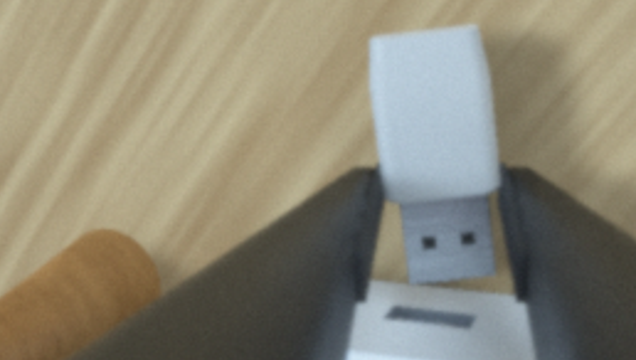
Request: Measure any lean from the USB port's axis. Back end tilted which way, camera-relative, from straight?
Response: Away from the camera.
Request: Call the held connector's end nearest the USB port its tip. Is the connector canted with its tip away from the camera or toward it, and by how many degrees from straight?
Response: Tip toward the camera, 2.6°
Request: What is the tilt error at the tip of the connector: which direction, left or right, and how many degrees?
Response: Right, 6.5°
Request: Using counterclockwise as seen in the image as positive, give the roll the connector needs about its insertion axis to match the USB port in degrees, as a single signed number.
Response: -15.9
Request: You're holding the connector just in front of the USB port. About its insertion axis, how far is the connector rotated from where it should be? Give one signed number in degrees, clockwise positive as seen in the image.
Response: -15.9°
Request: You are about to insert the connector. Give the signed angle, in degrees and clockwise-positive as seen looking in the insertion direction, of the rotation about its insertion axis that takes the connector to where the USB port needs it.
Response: +15.9°
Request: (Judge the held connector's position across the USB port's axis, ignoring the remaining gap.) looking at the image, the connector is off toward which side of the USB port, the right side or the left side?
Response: the right side
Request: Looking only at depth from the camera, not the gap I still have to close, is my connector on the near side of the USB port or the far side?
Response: It's on the far side.
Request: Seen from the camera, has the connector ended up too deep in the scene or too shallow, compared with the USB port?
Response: Too deep
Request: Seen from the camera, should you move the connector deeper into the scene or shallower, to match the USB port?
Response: Shallower
